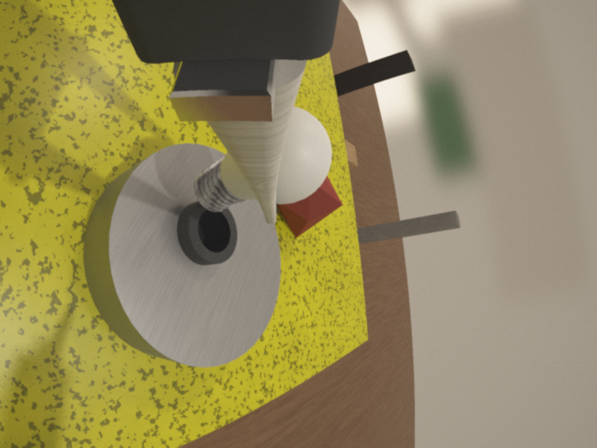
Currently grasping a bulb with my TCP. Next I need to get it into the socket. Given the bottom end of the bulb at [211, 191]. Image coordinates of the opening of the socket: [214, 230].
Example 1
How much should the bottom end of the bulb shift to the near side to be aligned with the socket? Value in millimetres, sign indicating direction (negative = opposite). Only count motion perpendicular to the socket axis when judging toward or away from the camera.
-3.2
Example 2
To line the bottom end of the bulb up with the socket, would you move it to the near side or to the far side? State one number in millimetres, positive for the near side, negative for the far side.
-3.2
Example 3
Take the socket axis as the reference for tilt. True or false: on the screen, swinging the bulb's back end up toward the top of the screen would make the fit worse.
True
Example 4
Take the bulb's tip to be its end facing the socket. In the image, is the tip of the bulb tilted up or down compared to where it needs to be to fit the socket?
down
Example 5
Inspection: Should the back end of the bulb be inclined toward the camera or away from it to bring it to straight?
The back end should be inclined 5° away from the camera.
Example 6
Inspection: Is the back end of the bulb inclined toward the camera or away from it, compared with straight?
The back end is inclined 5° toward the camera.
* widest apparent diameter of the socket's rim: 44 px
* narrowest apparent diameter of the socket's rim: 32 px
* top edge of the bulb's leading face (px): [205, 172]
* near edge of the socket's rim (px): [199, 236]
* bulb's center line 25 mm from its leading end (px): [239, 176]
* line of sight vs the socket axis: 44 deg
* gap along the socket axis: 9.5 mm
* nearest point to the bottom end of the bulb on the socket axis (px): [225, 228]
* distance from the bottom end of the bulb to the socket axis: 22.8 mm
